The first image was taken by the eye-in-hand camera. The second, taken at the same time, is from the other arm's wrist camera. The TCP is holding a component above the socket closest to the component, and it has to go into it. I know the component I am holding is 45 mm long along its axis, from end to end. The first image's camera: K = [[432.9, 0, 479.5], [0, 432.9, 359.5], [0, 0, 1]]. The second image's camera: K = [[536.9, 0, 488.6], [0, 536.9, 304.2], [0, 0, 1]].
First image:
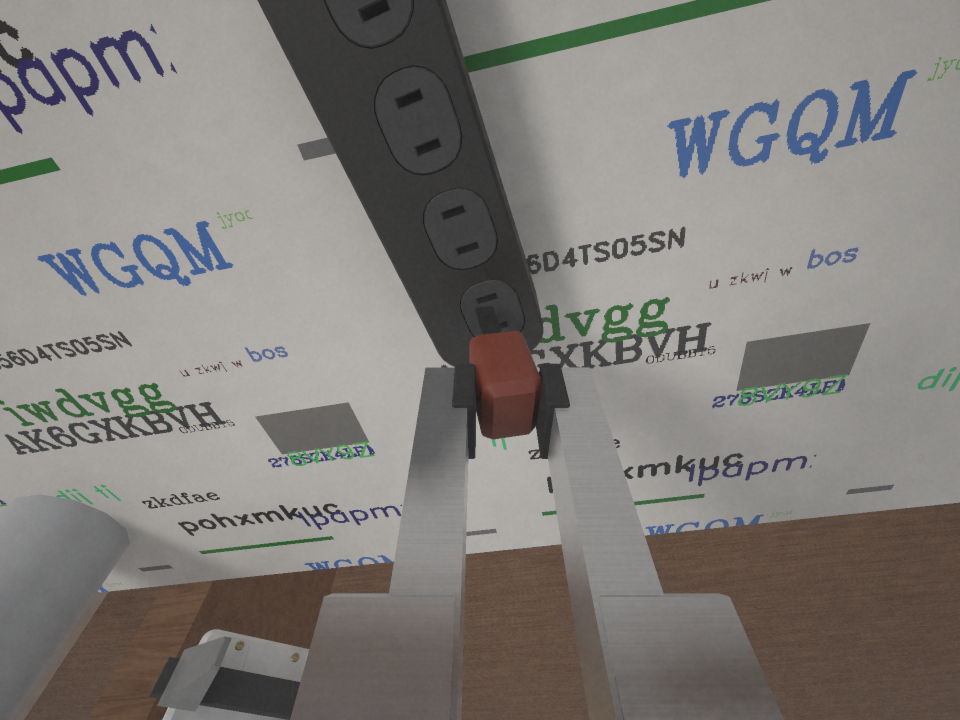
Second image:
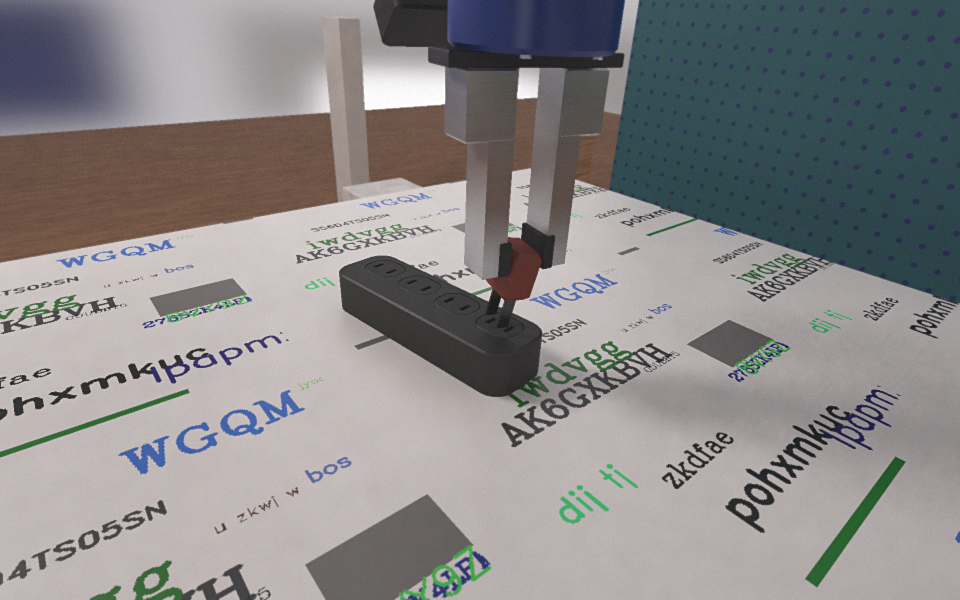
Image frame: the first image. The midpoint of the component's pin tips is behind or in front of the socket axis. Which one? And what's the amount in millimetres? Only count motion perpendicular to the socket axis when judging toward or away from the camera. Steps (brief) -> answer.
The first image: leading end at [483, 322], socket at [492, 313]
The second image: leading end at [496, 320], socket at [500, 324]
Let g be the gap along the axis, d the offset away from the first image's camera, and s the offset to the right in the first image
s ≈ -3.5 mm
In the first image it looks 3.0 mm out along the axis: 0.52 g + 0.85 d + 0.02 s = 3.0
In the second image it looks 1.9 mm out along the axis: 0.86 g - 0.42 d + 0.28 s = 1.9
Solving: g = 3.9 mm, d = 1.2 mm
Final answer: Behind, 1.2 mm
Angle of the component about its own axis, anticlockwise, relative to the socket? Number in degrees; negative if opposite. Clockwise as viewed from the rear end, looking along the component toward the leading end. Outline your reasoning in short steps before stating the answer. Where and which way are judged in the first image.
Across its leading end, its midline runs from [474, 323] to [492, 321]
Matched to the socket, that would run from [475, 325] to [491, 319]
So it's rolled about 19° clockwise
Final answer: -19
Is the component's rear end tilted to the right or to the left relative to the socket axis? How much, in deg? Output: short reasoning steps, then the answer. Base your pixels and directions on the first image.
Leading end at [483, 322]
30 mm back along its center line: [501, 380]
If it were straight, that would be at [484, 374]
The difference has a component of 17.5 px to the right
At about 3.23 px/mm, that's 17.5 / 3.23 = 5.4 mm
Its rear end leans asin(5.4 / 30) = 10° that way, so its leading end points to the left
Final answer: Right, 10°
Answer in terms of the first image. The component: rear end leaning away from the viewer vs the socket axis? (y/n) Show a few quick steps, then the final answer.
If it were straight, the component would be seen about 32° from end-on
It's seen about 39° from end-on
Its rear end leans 39 - 32 = 7° away from the viewer, so its leading end points toward the viewer
Final answer: Yes
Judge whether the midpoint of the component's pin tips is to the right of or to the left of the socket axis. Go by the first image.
Left
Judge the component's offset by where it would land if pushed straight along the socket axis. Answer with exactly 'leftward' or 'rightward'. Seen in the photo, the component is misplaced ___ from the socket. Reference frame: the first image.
leftward
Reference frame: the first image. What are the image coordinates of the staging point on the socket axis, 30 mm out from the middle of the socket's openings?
[495, 363]
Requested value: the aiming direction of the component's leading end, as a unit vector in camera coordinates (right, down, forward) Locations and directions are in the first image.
[-0.18, -0.67, 0.72]
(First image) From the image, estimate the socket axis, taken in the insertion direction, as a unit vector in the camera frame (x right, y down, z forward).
[0.00, -0.61, 0.80]
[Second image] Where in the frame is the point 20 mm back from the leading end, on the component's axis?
[506, 288]
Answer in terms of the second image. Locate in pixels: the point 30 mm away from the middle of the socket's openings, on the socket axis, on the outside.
[503, 274]
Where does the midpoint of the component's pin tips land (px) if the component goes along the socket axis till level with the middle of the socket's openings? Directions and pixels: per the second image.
[495, 327]
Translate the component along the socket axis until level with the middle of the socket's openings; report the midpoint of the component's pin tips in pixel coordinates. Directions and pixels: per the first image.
[483, 316]
